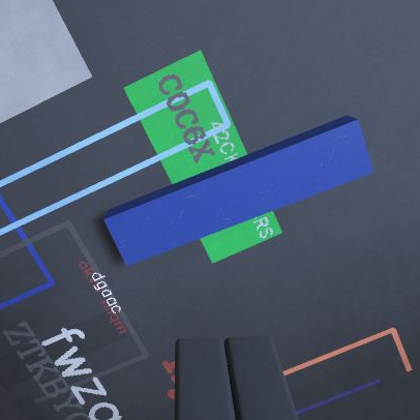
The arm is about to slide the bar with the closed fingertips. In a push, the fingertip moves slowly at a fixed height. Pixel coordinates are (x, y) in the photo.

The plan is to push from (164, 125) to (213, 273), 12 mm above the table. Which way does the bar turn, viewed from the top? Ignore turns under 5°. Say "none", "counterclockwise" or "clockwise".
counterclockwise
